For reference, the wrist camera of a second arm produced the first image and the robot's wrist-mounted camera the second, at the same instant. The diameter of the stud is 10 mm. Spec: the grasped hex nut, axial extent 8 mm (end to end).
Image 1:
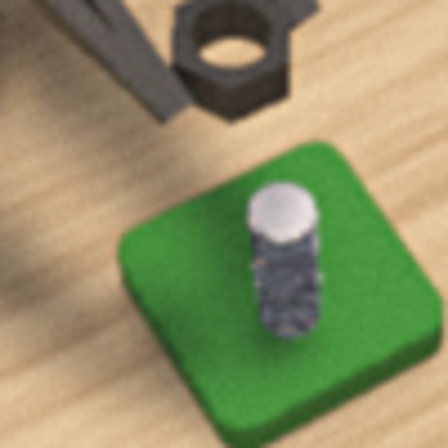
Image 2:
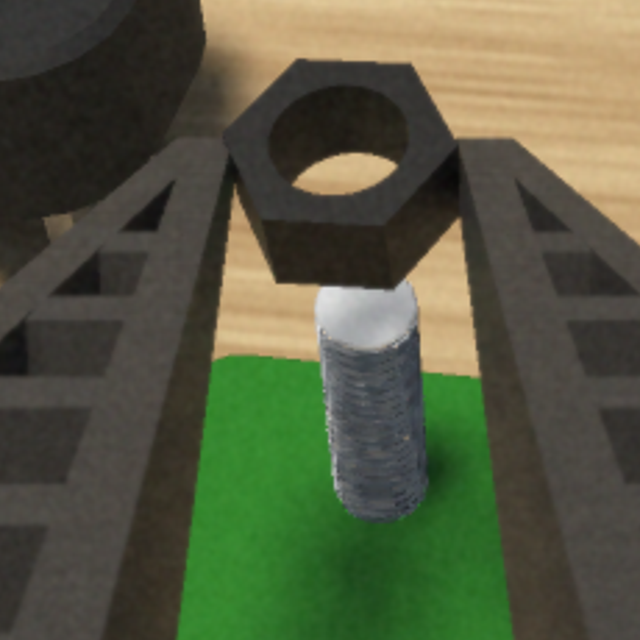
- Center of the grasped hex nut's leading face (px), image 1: (233,72)
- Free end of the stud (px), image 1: (281,210)
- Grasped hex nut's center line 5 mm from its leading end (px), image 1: (232,49)
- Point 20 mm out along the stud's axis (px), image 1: (275,135)
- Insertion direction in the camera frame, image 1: [-0.03, 0.42, 0.91]
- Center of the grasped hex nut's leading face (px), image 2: (350,206)
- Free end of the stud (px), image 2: (365,304)
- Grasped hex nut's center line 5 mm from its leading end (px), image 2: (343,167)
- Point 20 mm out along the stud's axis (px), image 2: (353,165)
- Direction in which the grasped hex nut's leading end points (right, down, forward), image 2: [0.11, 0.69, 0.72]
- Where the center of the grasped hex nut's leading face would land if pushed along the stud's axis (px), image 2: (366,385)
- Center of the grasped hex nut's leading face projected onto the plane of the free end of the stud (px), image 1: (244,170)
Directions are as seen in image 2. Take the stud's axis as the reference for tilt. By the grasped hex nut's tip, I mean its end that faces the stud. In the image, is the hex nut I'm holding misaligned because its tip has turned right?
Yes
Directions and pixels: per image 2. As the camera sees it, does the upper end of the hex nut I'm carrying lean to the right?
No
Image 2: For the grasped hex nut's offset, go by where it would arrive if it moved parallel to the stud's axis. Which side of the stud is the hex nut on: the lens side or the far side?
the lens side
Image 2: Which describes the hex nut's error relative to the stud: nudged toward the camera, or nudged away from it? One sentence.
It's nudged toward the camera.
